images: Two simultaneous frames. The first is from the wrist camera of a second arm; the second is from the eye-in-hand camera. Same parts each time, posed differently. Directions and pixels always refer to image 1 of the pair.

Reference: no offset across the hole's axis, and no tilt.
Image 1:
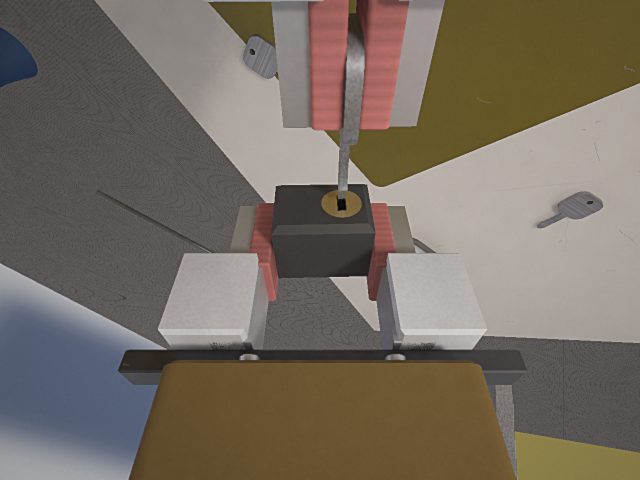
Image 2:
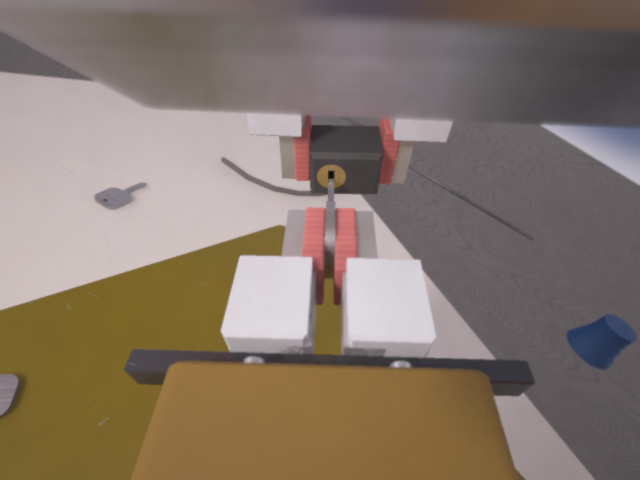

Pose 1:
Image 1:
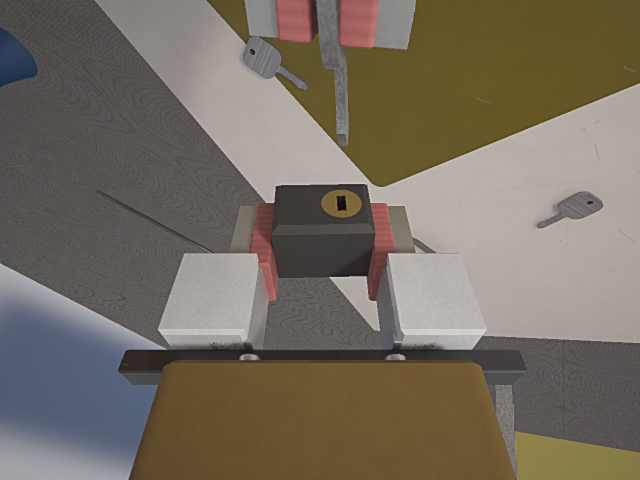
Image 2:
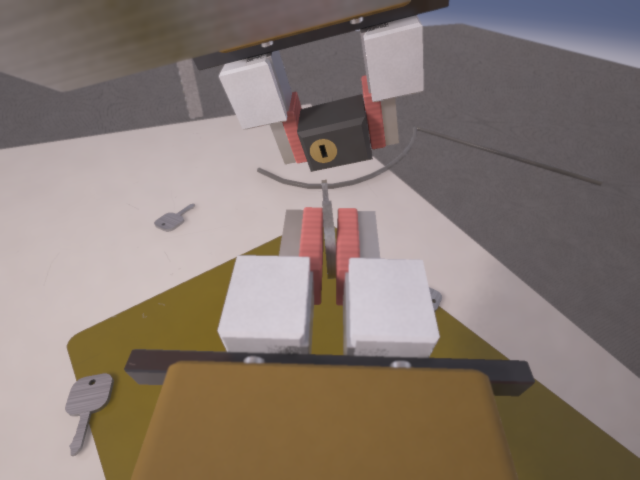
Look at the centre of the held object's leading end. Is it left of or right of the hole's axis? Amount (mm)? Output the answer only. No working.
0.4 mm left
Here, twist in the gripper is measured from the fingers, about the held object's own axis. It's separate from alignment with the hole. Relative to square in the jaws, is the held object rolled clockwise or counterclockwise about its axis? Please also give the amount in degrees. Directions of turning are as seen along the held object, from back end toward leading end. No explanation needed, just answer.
3 deg counterclockwise
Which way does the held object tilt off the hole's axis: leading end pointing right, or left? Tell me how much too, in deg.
5 deg right
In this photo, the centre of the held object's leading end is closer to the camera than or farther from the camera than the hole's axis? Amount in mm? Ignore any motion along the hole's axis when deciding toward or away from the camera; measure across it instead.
2.8 mm farther
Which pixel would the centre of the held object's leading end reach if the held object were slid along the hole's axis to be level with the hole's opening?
(340, 196)

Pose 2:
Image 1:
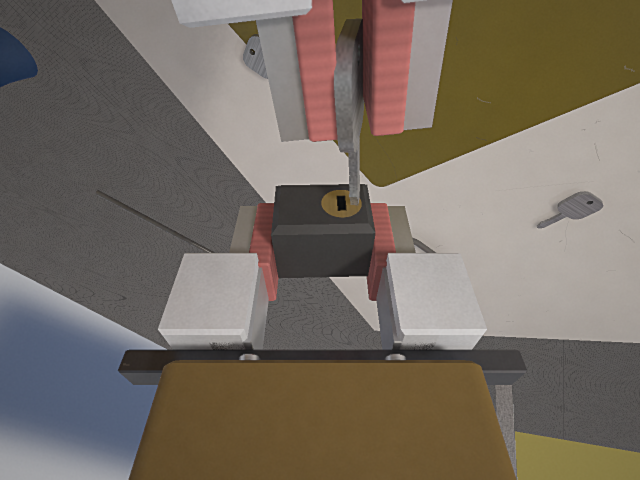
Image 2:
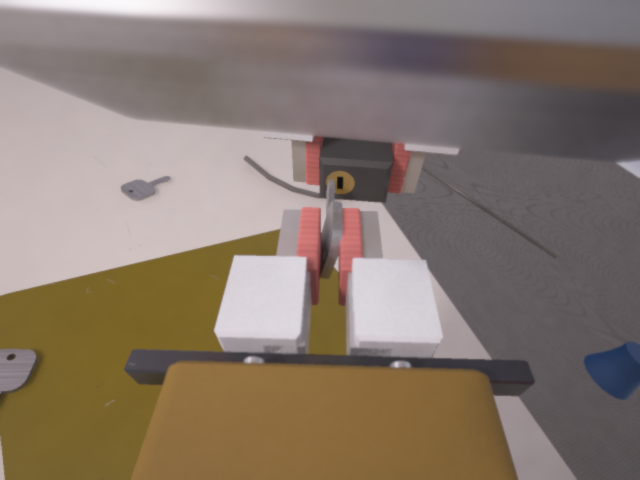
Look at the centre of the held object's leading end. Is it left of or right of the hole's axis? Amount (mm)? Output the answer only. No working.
4.0 mm right
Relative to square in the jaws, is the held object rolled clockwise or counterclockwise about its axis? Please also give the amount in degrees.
12 deg clockwise
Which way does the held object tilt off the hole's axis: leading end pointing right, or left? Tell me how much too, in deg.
5 deg right
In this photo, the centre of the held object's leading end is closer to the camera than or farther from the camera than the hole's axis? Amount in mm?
2.1 mm closer
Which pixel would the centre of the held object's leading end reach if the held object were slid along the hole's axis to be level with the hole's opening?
(354, 208)

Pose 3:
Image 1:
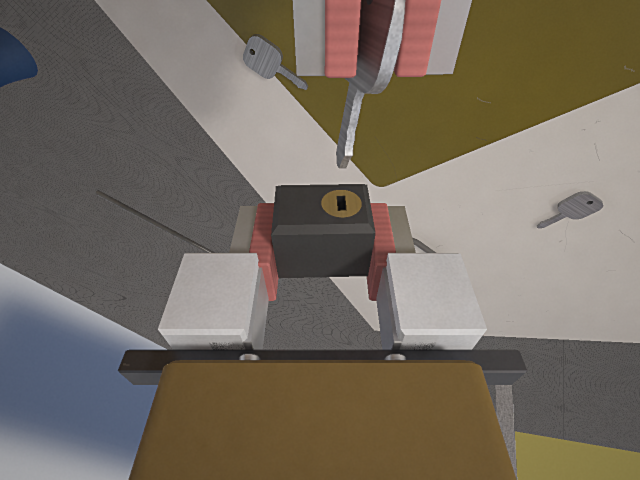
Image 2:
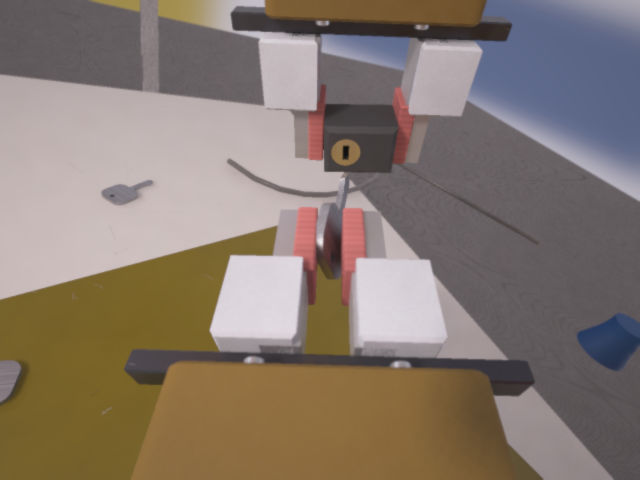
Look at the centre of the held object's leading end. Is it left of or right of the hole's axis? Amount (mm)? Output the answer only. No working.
0.6 mm left
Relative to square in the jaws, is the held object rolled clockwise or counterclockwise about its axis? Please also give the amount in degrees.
17 deg counterclockwise
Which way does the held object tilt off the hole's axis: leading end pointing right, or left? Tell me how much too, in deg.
8 deg left
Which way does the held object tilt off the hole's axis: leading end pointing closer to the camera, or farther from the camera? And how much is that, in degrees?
10 deg closer
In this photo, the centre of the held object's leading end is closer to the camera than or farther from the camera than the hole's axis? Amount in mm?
4.3 mm farther
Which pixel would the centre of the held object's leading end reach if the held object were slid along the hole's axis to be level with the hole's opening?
(340, 193)
